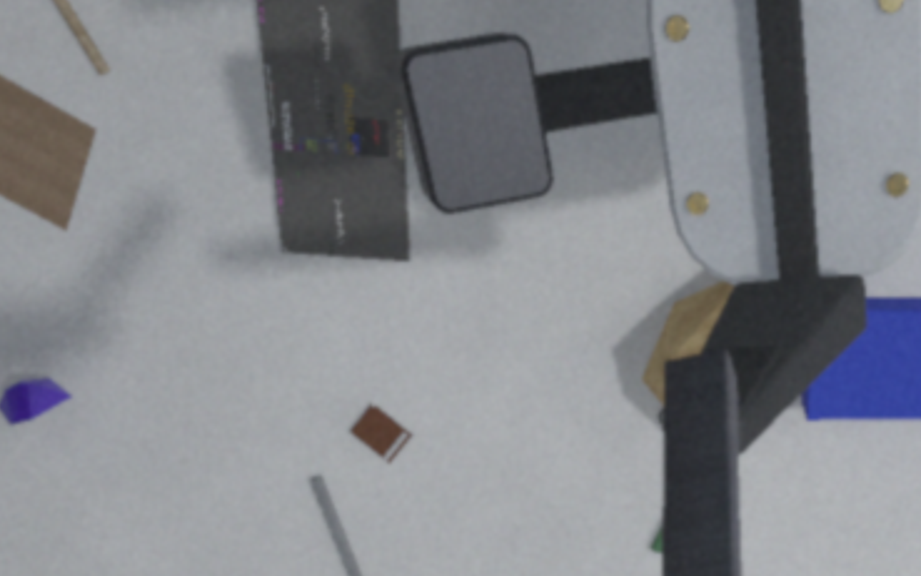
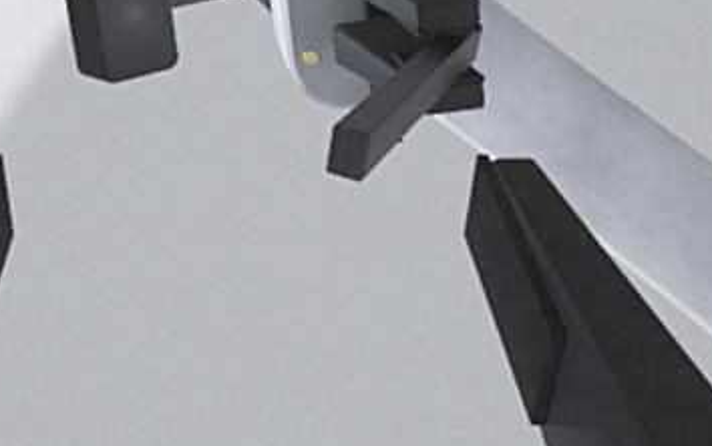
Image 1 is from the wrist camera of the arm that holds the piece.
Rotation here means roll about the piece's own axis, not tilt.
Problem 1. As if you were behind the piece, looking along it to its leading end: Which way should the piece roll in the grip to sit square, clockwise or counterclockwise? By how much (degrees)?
Clockwise, 15°
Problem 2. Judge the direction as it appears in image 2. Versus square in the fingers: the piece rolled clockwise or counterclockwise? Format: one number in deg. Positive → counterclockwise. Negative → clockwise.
-15
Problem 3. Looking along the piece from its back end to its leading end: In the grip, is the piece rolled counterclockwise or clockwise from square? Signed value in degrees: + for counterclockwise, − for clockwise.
15
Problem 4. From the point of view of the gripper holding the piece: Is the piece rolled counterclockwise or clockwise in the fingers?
Counterclockwise
